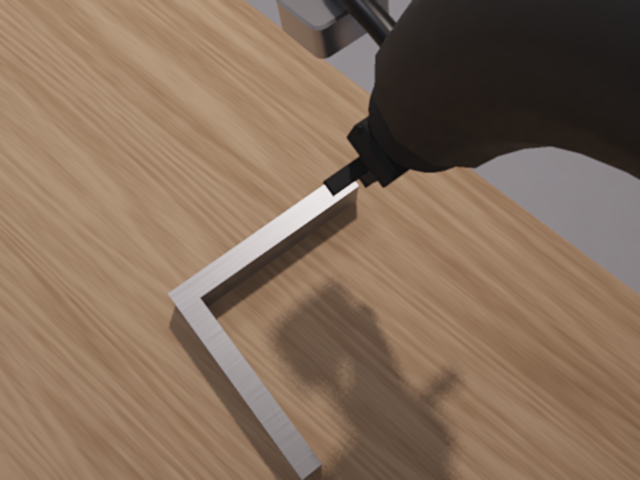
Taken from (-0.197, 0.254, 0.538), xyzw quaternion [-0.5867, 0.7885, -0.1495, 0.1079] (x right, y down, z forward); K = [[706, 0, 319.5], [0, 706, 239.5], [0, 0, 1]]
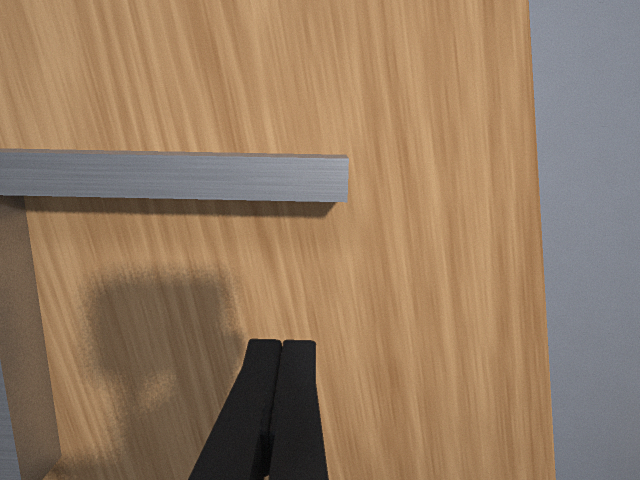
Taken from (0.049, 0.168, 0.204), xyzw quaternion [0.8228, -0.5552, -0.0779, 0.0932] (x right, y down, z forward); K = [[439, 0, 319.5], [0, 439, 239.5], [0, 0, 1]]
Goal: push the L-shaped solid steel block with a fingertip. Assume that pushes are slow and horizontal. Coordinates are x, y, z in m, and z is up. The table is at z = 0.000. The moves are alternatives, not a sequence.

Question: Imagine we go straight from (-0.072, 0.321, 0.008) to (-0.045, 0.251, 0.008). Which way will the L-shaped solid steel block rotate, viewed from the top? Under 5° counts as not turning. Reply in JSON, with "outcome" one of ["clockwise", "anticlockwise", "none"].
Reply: {"outcome": "none"}

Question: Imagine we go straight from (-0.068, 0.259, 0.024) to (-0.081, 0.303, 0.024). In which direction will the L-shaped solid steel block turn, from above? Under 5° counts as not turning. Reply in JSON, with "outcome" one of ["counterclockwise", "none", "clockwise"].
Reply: {"outcome": "clockwise"}

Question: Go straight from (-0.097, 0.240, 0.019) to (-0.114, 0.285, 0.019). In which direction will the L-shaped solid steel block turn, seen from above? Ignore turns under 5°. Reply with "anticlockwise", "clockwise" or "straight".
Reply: clockwise

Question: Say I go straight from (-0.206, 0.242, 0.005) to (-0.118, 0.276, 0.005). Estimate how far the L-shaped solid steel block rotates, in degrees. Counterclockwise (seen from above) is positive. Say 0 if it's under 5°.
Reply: -9

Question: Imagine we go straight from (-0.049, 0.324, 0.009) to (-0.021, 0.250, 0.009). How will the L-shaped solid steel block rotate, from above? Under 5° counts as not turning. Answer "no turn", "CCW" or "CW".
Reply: CW

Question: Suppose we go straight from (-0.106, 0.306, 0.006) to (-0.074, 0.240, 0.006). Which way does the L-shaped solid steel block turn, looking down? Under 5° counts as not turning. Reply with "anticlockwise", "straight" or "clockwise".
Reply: anticlockwise
